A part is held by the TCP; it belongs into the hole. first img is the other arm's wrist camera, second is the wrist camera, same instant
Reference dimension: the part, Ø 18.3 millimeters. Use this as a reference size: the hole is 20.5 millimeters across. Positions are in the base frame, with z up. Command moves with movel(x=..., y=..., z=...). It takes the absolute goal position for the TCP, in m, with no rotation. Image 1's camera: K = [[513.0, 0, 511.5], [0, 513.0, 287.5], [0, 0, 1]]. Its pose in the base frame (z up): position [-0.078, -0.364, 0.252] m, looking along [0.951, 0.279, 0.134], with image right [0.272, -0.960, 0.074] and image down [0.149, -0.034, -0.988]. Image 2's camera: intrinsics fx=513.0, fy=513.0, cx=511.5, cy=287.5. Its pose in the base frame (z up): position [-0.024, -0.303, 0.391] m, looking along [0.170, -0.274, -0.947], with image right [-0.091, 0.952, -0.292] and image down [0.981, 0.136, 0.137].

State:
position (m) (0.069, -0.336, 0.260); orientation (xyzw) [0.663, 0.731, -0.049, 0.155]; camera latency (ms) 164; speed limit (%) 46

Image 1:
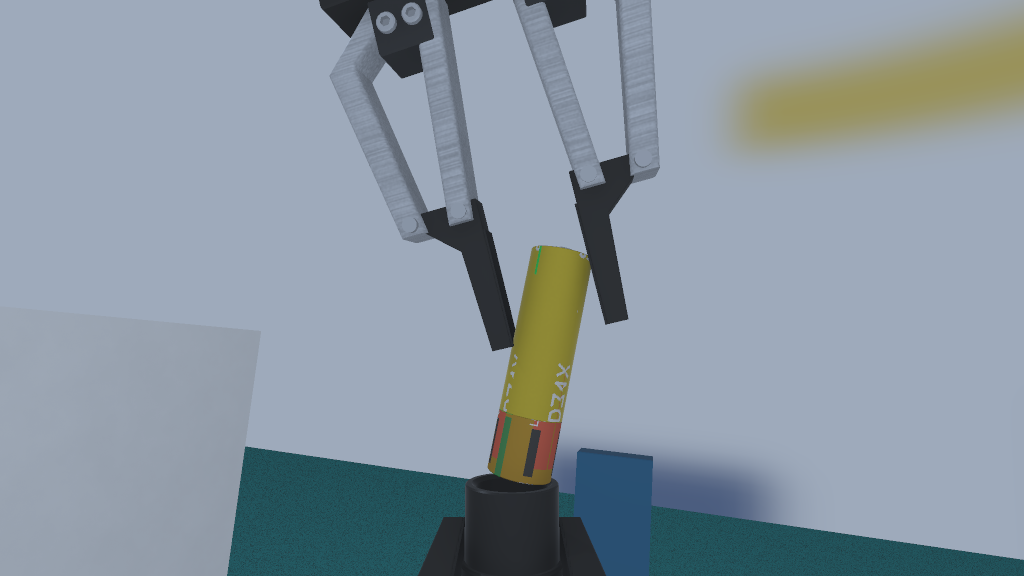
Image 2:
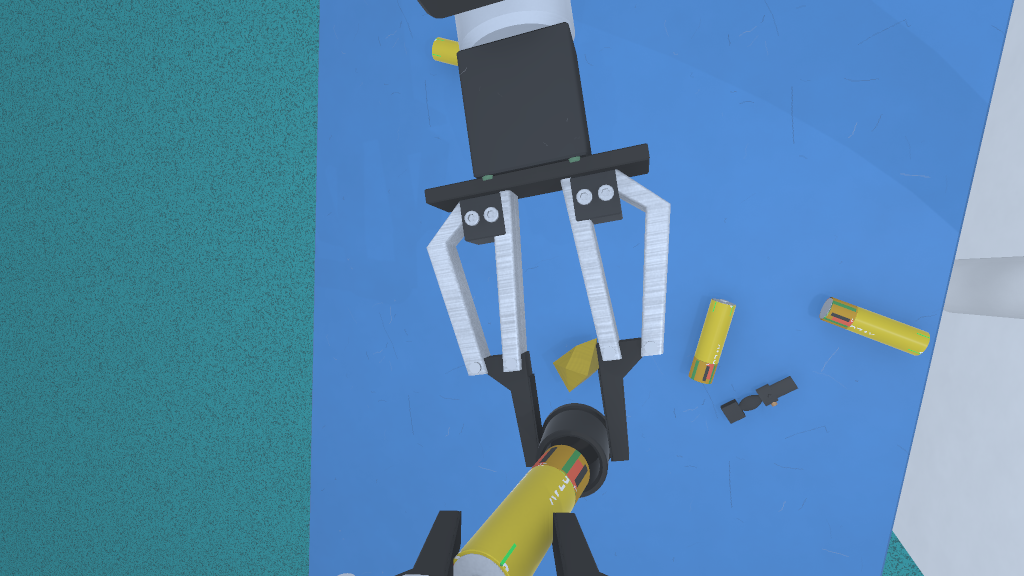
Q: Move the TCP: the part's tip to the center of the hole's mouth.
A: movel(x=0.068, y=-0.334, z=0.258)
